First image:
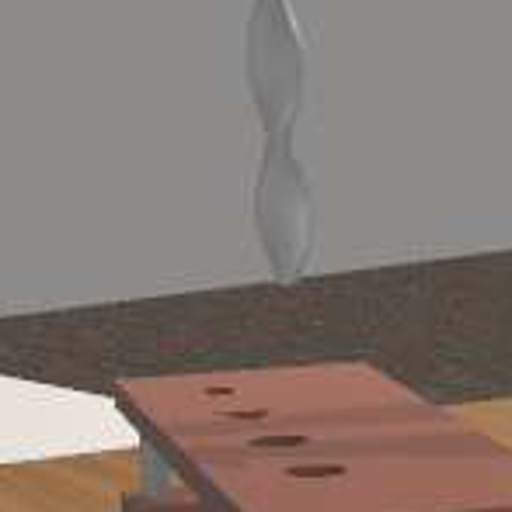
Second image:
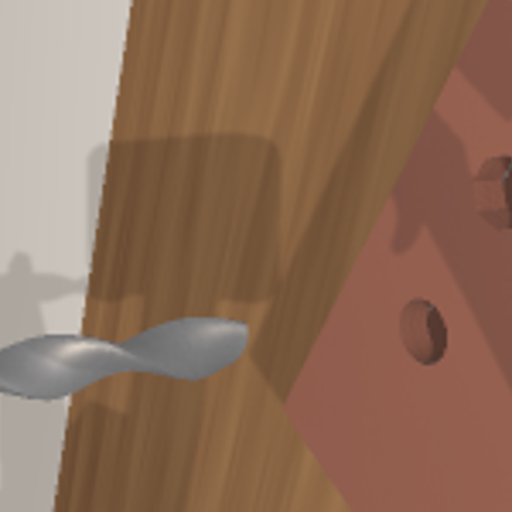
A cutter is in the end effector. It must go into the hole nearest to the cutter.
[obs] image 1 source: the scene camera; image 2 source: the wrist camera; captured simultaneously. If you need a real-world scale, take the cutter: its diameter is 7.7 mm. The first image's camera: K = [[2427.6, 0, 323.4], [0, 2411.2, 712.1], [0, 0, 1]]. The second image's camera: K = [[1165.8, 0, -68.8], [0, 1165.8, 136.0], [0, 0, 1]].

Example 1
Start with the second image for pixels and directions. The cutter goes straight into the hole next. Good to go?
No. Swing the cutter's tail end 2.5° towards the camera, pivoting on its leading end. Shift the cutter 2 mm down in the image and 3 mm towards the camera. Then guide it straight in.
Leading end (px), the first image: (287, 280)
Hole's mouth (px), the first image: (315, 470)
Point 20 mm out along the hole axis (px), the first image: (310, 327)
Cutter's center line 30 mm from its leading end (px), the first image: (274, 52)
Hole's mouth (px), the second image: (422, 331)
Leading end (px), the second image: (235, 342)
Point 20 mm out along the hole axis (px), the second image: (296, 348)
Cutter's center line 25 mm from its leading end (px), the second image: (55, 366)
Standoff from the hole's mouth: 27 mm
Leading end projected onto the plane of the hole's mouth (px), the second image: (404, 321)
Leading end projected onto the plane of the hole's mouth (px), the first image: (294, 474)
